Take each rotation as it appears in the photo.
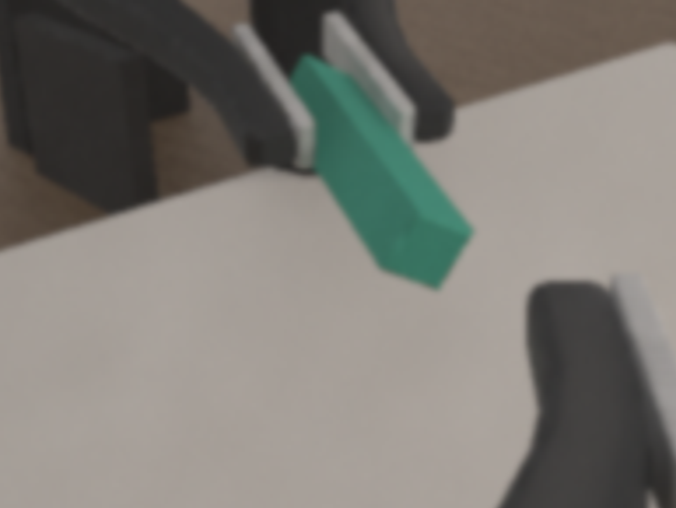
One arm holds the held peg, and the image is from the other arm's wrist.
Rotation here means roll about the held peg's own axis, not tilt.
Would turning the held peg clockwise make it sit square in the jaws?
no
